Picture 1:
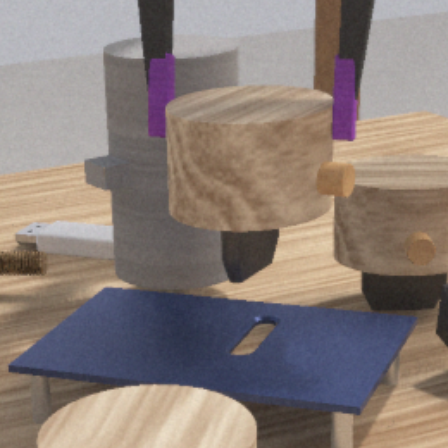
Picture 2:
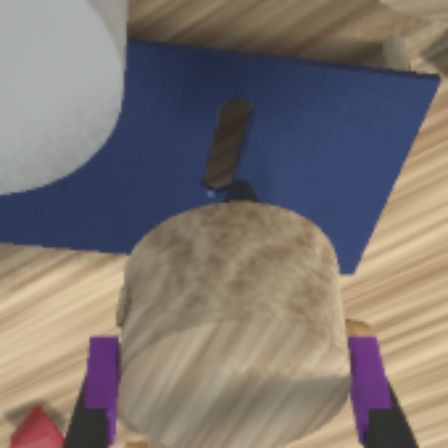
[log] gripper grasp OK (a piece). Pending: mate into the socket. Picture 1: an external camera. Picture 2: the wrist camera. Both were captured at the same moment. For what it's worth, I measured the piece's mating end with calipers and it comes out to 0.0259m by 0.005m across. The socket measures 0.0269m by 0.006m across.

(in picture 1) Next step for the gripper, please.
Twist the piece 9° anticlockwise, as seen from its tail end. Then guide it straight in.
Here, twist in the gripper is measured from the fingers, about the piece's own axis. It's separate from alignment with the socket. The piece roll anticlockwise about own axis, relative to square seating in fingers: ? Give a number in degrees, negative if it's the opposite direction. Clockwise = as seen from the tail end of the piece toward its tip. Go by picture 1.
-17
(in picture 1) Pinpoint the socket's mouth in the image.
[253, 334]
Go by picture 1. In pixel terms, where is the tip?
[251, 271]
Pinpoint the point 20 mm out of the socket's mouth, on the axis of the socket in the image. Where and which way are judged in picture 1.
[253, 259]
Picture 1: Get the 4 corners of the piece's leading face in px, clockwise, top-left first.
[227, 281], [261, 259], [274, 261], [240, 283]
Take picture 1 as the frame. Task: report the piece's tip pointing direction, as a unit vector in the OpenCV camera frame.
[0.03, 0.88, 0.48]
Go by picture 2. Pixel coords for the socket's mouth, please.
[226, 150]
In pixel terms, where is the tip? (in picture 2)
[227, 212]
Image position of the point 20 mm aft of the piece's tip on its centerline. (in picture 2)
[230, 293]
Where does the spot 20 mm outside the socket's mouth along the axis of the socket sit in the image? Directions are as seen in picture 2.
[229, 223]
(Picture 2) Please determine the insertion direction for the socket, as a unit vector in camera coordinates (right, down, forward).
[0.00, -0.78, 0.63]
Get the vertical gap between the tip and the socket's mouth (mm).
17
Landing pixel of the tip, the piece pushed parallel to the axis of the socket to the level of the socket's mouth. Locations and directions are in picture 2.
[224, 151]
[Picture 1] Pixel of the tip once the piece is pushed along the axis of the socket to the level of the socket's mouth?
[251, 334]
